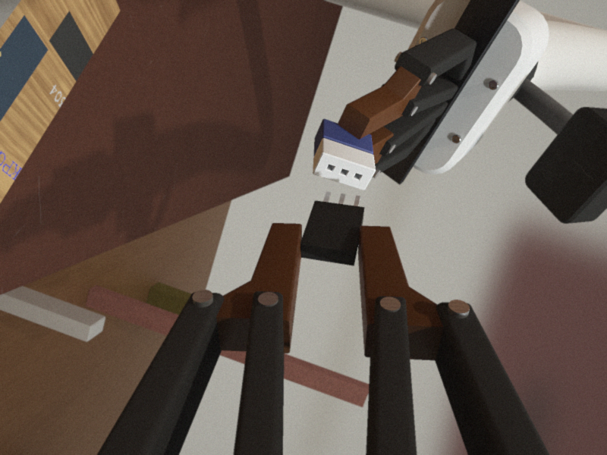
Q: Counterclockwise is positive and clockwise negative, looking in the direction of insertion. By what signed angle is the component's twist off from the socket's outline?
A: +20°
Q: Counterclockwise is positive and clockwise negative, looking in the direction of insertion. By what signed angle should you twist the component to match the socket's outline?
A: -20°
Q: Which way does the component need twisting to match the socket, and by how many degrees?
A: Clockwise, 20°
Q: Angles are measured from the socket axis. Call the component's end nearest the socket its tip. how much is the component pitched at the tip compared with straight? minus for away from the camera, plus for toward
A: -3°
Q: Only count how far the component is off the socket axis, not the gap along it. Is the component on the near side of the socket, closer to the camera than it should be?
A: No
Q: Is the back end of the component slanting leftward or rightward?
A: It slants leftward.
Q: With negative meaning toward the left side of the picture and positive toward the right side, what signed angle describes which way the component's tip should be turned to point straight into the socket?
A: -10°
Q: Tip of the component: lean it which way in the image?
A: Left
